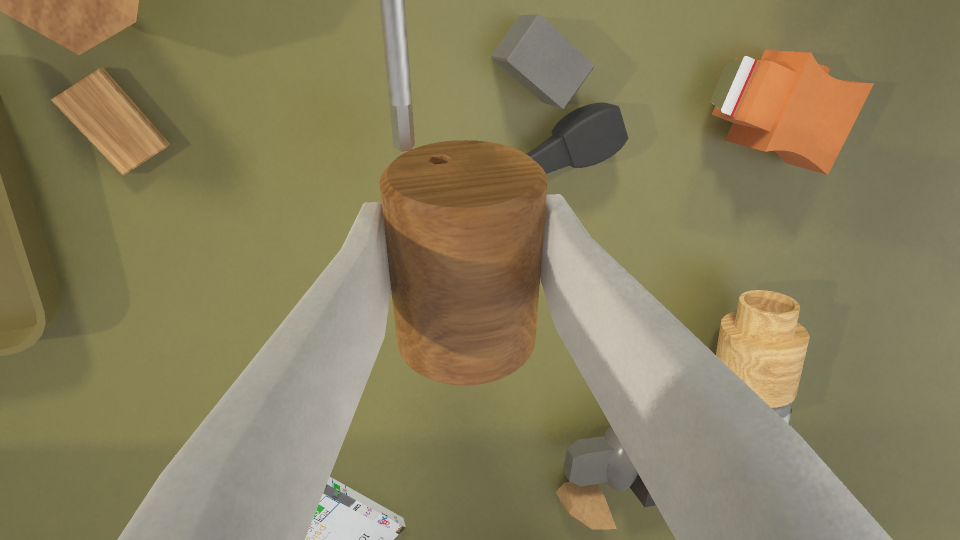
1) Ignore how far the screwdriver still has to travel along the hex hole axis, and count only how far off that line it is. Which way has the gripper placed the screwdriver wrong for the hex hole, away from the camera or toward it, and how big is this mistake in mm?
Toward the camera, 4.1 mm.

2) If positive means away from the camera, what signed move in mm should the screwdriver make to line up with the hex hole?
+4.1 mm

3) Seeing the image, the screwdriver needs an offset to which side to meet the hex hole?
The right

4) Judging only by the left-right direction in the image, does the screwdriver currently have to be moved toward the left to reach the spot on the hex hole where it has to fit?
No

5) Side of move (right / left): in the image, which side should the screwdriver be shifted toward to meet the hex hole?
Right

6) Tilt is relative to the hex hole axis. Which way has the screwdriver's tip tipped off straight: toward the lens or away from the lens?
Away from the lens, by 6°.

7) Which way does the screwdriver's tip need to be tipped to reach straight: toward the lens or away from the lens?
Toward the lens, by 6°.

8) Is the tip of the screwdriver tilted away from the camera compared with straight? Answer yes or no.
yes
